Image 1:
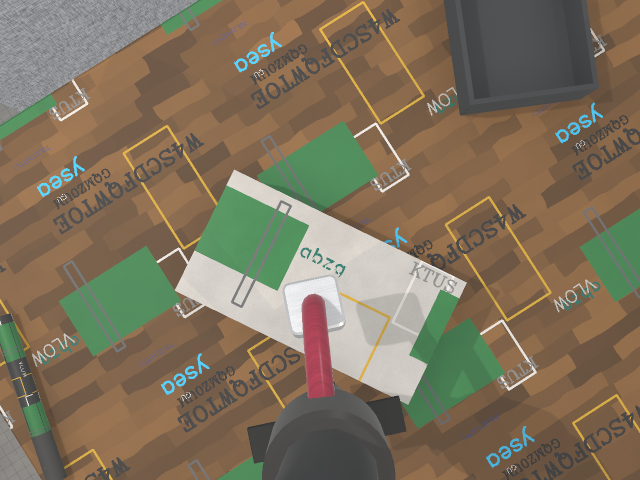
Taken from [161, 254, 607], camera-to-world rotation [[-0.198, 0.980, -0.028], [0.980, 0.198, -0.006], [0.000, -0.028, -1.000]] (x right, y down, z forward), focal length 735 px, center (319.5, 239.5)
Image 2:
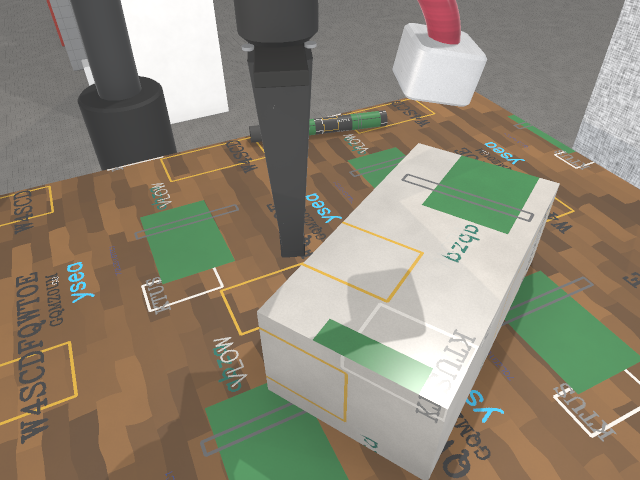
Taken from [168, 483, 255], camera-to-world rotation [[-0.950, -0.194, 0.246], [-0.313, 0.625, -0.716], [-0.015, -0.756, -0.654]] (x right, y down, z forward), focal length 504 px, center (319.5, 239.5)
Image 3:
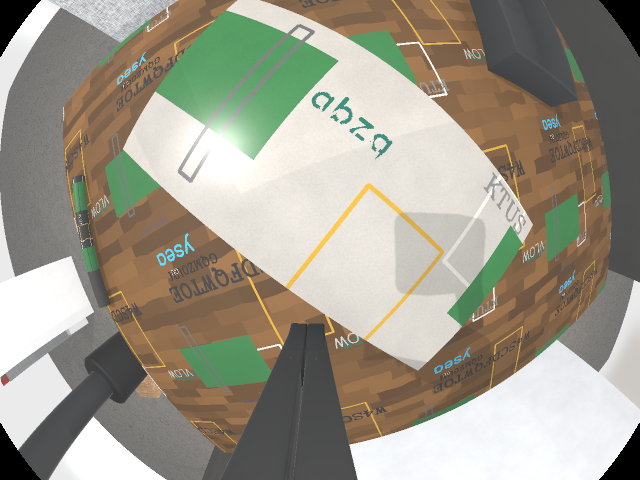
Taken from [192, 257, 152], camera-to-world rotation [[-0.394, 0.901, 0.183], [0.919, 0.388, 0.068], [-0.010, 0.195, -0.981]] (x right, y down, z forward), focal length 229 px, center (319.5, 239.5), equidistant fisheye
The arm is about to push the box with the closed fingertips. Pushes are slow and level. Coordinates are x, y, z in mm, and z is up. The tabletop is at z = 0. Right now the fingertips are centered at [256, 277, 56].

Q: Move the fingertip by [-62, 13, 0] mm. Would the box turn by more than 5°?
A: Yes.

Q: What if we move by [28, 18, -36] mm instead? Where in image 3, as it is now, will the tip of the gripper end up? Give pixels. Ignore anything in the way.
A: [320, 342]

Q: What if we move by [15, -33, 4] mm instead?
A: [237, 335]

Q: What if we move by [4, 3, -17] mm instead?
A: [312, 324]

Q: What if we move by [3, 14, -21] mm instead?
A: [330, 326]

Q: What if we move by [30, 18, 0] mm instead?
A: [317, 381]

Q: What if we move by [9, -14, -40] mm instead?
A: [286, 302]

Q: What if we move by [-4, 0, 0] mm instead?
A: [310, 329]

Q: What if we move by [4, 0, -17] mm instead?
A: [306, 323]
